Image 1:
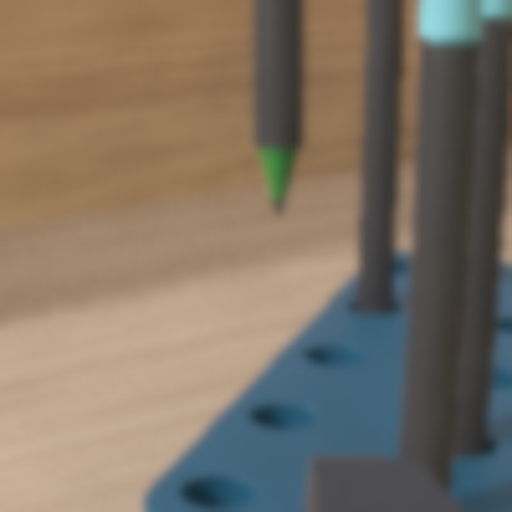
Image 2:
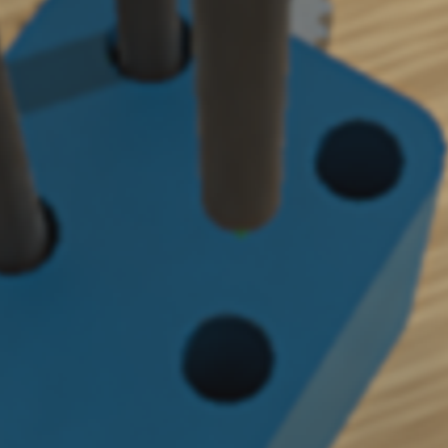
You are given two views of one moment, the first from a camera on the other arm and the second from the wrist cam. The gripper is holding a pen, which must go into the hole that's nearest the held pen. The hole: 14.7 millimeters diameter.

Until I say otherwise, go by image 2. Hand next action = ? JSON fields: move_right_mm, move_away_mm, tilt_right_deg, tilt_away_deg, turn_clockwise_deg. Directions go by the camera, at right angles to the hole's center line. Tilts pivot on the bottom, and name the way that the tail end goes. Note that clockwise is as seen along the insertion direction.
{"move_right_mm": -2.2, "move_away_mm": -1.4, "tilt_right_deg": 0, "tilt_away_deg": 3, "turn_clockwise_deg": 0}
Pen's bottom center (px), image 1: (278, 214)
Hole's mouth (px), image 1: (282, 415)
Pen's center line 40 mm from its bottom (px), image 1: (279, 19)
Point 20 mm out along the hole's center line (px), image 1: (284, 328)
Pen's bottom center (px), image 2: (240, 234)
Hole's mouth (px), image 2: (226, 358)
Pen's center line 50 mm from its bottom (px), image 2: (241, 76)
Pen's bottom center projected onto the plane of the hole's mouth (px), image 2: (240, 350)
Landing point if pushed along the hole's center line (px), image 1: (274, 418)
